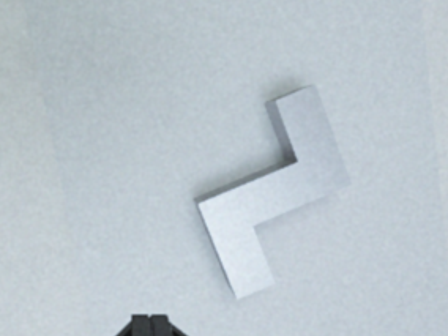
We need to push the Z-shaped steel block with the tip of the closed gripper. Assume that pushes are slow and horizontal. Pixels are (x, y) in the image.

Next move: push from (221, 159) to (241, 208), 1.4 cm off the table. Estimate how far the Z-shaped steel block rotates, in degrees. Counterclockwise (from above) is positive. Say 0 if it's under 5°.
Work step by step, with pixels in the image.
In the image, it goes mostly down.
The center of mass is at (269, 191).
The push's line passes left of the center of mass.
Pushing down, left of the center of mass, turns it counterclockwise.
Answer: 21
